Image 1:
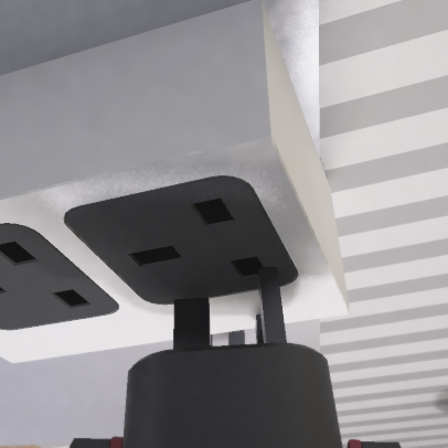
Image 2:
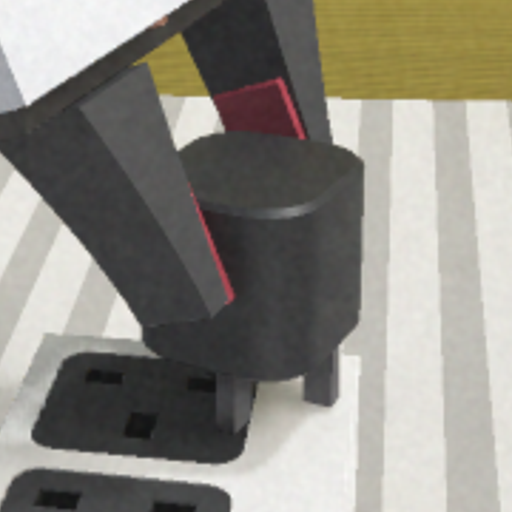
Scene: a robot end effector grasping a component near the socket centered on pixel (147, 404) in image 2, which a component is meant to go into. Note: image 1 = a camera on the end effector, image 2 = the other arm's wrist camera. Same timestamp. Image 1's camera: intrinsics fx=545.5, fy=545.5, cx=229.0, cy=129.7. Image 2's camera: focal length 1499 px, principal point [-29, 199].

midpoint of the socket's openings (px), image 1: [189, 250]
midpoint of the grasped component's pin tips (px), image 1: [224, 299]
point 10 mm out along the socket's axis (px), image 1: [186, 296]
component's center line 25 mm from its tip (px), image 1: [230, 416]
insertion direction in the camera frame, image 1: [0.00, -0.73, 0.68]
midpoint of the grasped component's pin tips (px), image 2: [250, 409]
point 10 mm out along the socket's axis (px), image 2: [145, 363]
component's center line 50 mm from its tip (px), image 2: [250, 181]
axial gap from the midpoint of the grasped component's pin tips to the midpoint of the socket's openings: 1 mm
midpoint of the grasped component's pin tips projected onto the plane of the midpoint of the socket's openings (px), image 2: [250, 413]
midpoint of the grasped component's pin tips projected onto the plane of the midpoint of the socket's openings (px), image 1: [224, 295]
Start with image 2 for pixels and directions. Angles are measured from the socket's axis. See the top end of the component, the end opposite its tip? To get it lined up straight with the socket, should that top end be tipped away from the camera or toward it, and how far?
Toward the camera, 3 degrees.
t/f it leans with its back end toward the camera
false
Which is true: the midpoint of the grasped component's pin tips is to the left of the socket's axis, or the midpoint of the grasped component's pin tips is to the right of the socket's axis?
right
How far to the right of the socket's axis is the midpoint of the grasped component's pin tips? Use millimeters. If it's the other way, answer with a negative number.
21
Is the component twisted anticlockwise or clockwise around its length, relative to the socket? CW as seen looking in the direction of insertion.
clockwise
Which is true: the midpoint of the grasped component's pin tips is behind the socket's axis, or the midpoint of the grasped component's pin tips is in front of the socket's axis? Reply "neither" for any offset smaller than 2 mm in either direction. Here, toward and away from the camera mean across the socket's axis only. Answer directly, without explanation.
in front
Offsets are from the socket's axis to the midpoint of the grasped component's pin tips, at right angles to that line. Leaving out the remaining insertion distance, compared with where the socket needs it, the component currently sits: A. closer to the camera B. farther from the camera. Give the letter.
A
